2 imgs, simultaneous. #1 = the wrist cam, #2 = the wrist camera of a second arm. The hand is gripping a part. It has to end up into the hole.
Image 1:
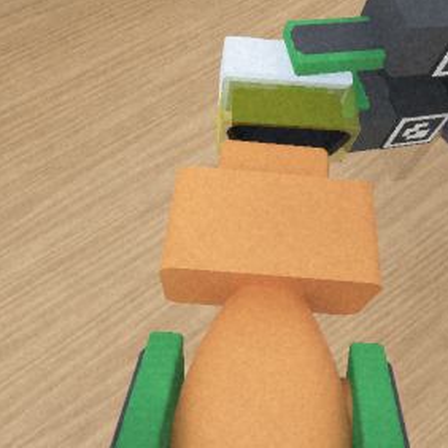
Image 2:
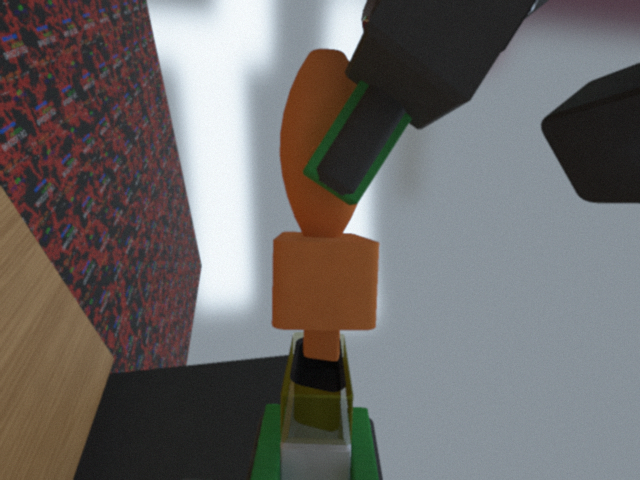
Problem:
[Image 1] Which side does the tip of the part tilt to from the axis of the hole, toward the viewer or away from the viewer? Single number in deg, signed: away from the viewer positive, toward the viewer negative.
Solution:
+1
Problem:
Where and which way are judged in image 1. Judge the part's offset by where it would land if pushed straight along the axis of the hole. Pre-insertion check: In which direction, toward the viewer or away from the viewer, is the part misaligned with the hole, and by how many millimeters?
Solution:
Toward the viewer, 0.7 mm
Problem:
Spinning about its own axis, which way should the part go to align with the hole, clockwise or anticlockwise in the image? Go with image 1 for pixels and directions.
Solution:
It should go clockwise.
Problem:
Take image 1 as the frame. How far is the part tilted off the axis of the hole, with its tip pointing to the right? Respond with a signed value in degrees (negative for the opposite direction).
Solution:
+4
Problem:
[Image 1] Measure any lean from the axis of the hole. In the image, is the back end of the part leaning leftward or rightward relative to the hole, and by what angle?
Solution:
Leftward, 4°
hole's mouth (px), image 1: [286, 143]
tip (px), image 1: [273, 153]
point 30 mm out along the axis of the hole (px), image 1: [295, 293]
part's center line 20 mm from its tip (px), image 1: [268, 249]
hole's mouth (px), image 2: [317, 358]
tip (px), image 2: [318, 342]
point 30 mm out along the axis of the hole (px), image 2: [321, 239]
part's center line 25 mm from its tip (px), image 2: [321, 246]
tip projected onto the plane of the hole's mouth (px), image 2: [318, 351]
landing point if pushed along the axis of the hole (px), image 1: [272, 142]
